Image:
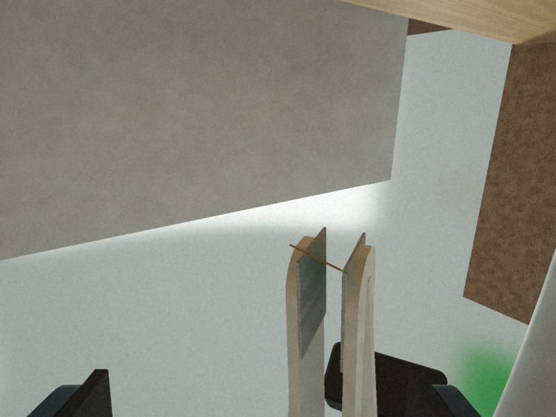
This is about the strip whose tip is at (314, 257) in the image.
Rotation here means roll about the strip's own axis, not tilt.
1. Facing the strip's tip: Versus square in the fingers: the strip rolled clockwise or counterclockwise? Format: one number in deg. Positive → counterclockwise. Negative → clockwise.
-16
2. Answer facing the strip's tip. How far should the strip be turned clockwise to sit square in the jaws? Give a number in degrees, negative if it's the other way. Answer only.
-16
